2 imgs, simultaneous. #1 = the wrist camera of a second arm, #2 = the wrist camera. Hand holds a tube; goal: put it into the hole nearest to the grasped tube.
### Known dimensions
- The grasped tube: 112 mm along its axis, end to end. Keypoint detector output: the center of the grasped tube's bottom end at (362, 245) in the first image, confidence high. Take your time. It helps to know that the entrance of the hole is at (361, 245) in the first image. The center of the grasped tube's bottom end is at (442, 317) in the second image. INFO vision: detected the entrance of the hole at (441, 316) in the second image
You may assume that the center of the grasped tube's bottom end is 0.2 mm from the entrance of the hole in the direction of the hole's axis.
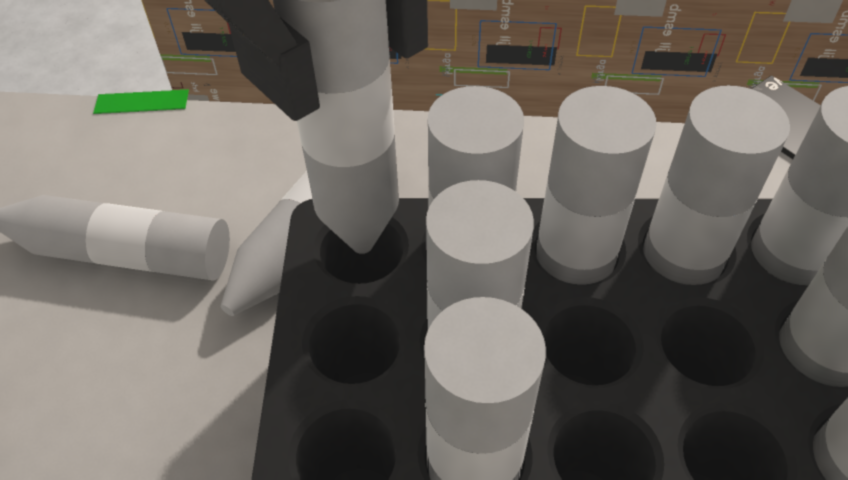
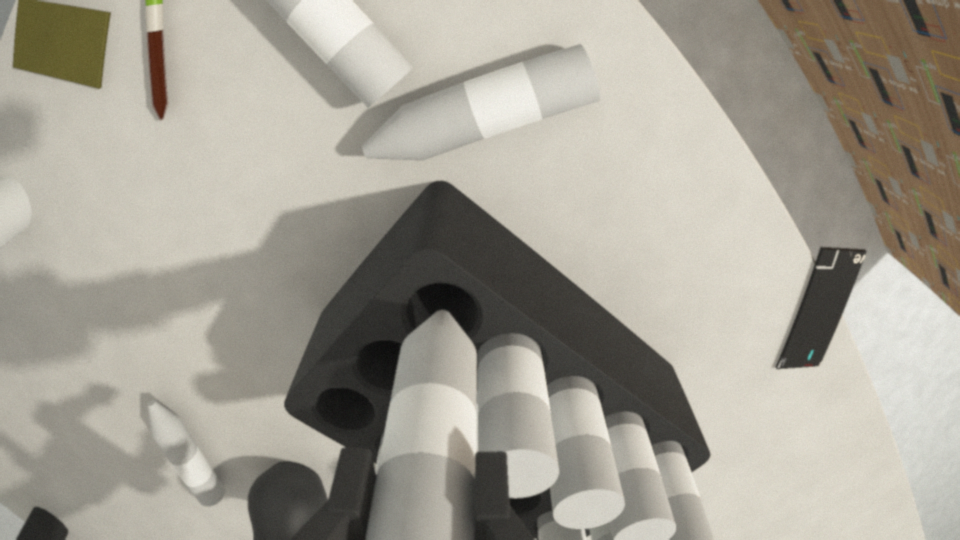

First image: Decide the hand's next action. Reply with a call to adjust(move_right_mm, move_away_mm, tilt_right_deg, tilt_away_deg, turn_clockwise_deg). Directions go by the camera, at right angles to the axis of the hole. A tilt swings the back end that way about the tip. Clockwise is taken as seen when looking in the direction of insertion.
adjust(-0.5, 0.1, 0, 0, 0)
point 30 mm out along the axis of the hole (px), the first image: (354, 189)
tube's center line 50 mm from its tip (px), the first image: (349, 146)
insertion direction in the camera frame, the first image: [0.02, 0.62, 0.79]
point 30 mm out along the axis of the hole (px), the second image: (437, 363)
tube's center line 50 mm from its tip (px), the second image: (433, 402)
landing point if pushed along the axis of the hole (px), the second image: (442, 317)
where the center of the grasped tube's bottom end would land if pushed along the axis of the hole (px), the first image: (362, 245)
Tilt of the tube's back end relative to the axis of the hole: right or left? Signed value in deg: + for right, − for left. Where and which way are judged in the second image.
-0.4
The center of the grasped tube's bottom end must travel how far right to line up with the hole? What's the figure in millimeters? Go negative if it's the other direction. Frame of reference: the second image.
-0.4
